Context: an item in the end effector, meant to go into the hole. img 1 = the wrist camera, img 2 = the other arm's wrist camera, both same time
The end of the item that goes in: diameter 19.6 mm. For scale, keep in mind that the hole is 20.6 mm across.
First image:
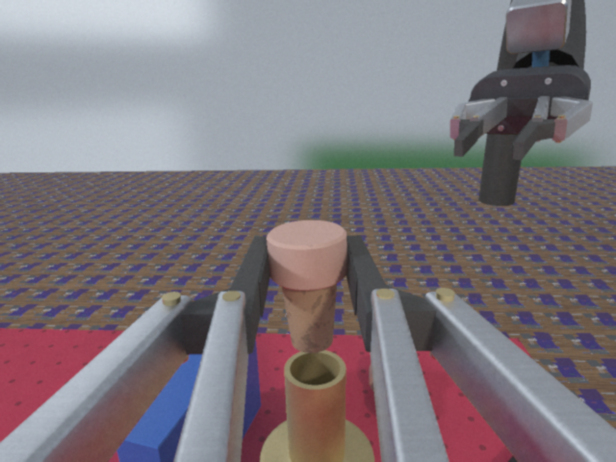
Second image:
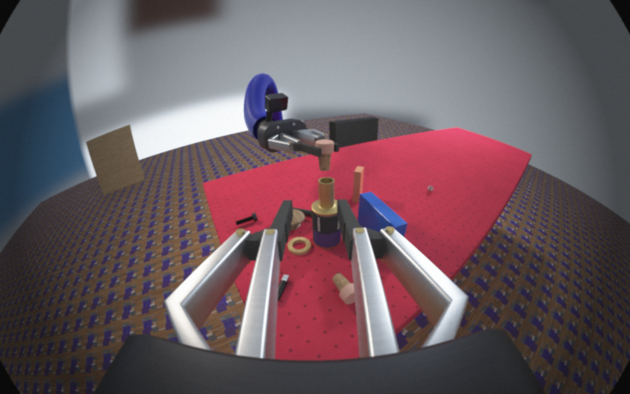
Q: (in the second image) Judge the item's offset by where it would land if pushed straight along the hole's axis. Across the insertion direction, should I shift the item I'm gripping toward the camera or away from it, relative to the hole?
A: I should shift it toward the camera.
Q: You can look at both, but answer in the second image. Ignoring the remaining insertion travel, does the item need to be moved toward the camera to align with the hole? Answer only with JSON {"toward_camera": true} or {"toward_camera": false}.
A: {"toward_camera": true}
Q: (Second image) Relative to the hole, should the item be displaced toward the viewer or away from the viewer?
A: Toward the viewer
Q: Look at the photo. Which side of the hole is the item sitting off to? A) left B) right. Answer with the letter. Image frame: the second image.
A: A
